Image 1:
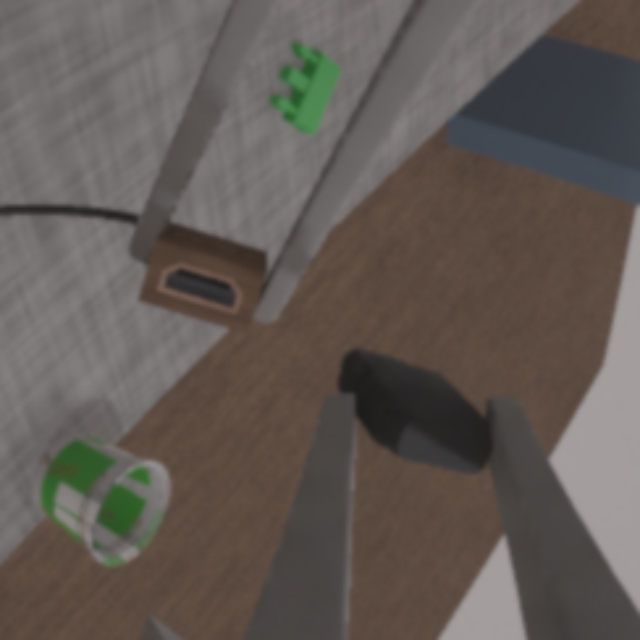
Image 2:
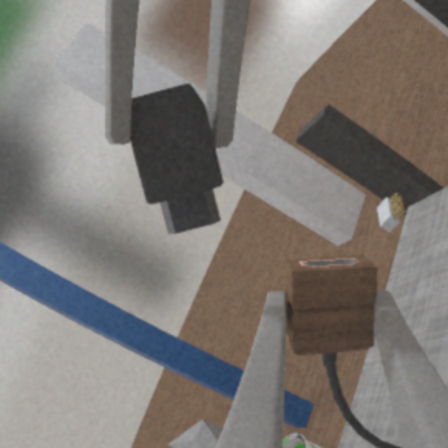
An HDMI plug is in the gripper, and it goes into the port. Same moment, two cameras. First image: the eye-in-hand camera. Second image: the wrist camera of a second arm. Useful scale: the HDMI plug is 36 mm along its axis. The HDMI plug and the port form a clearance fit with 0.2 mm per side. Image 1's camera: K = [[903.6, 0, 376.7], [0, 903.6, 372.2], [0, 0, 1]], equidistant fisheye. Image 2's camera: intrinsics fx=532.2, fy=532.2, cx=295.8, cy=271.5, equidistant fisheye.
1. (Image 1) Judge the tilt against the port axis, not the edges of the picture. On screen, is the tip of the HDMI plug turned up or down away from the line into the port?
up

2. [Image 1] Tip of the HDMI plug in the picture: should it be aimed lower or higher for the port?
lower

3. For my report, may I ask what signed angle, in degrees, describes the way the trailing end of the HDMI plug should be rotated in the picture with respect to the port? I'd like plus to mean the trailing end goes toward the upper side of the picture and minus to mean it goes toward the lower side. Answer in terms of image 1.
+3.9°

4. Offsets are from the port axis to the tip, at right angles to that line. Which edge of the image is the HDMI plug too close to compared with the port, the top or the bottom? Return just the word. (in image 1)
bottom

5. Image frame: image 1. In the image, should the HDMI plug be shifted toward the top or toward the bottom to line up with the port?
Toward the top

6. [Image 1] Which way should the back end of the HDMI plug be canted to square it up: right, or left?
It should be canted left.

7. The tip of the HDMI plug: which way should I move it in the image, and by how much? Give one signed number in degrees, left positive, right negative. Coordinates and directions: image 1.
-10.7°

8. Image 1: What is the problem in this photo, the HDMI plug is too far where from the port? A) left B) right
B

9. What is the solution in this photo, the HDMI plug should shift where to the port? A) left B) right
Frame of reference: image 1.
A
